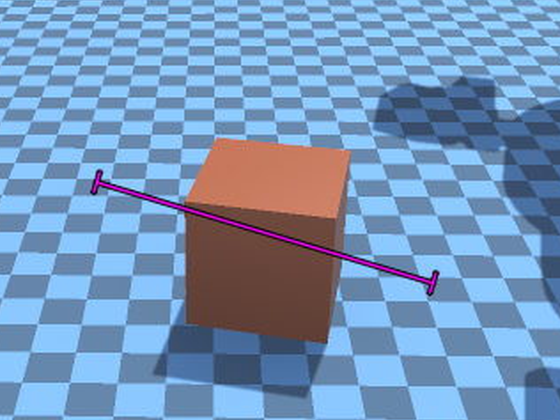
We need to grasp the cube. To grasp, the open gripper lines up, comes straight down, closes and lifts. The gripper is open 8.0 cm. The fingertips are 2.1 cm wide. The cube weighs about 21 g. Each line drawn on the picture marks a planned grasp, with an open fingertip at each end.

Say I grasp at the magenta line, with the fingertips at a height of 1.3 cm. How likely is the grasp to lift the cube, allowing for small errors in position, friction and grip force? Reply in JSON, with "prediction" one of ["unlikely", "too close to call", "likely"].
{"prediction": "likely"}
